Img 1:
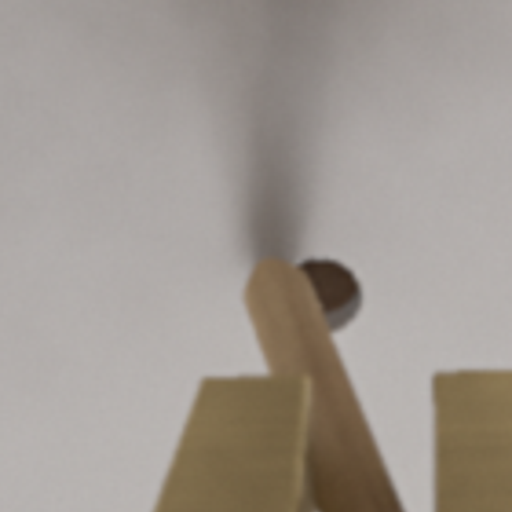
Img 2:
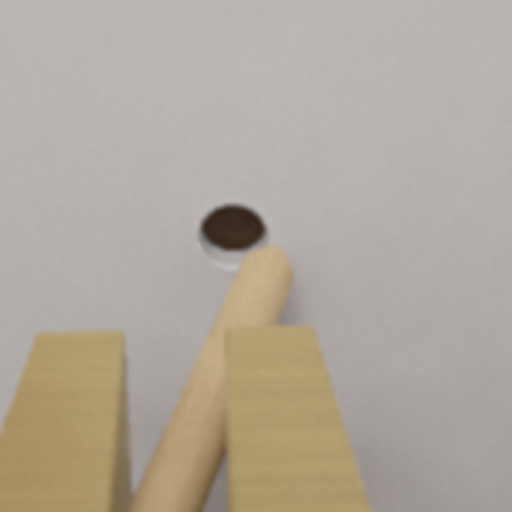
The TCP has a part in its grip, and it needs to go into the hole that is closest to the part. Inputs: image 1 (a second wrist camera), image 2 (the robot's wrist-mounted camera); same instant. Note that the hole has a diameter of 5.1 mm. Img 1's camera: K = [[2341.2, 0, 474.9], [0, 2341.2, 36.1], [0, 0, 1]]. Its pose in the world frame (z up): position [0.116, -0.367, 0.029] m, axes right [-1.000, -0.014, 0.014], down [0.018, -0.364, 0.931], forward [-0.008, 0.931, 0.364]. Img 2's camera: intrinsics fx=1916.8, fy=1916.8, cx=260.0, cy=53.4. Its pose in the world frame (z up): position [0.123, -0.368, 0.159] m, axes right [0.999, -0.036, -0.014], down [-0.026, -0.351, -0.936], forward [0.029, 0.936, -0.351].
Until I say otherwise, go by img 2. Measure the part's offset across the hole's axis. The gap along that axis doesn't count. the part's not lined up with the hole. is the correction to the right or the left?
to the left
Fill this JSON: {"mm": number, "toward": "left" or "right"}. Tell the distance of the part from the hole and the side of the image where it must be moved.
{"mm": 3, "toward": "left"}
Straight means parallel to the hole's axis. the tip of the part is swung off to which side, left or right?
right
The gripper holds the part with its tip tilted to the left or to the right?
The tip is tilted to the right.
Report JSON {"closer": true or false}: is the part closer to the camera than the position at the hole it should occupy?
{"closer": false}
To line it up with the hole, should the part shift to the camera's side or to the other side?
the camera's side
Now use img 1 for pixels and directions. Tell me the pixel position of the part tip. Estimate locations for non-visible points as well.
x=270, y=274
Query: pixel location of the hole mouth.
x=319, y=296
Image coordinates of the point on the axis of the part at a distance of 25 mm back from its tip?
x=352, y=490
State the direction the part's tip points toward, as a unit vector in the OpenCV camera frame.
[-0.25, -0.35, 0.91]
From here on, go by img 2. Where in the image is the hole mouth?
x=233, y=236
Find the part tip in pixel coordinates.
x=272, y=259
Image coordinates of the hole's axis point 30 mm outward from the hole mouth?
x=224, y=459
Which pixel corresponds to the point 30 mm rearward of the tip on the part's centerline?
x=176, y=485
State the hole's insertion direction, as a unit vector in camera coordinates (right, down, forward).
[0.00, -0.35, 0.94]
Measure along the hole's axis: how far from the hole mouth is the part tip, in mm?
0 mm
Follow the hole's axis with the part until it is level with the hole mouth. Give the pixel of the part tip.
x=272, y=257
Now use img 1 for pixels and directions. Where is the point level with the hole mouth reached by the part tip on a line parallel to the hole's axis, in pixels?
x=270, y=272
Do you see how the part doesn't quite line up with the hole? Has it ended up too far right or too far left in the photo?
It's ended up too far left.
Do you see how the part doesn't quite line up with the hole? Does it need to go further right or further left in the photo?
It needs to go further right.
